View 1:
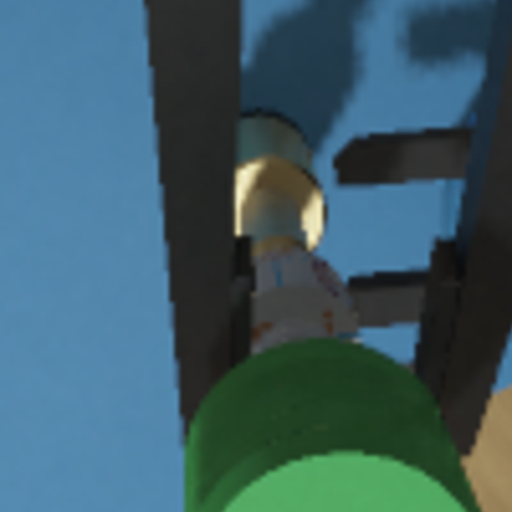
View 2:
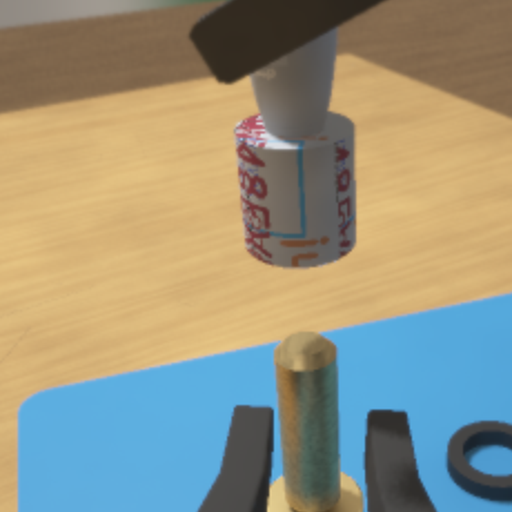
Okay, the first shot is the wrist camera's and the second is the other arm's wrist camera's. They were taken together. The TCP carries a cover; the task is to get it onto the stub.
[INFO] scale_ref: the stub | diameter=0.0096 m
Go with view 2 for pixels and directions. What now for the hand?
It's lined up and straight, so slide it straight on.
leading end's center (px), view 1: [286, 309]
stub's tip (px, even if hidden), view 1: [279, 273]
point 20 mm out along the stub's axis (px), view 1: [287, 317]
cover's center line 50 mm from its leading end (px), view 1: [316, 462]
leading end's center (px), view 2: [301, 242]
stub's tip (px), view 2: [305, 343]
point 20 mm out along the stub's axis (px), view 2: [298, 221]
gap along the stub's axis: 16.8 mm
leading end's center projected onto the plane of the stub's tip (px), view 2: [306, 343]
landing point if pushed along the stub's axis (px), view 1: [279, 272]
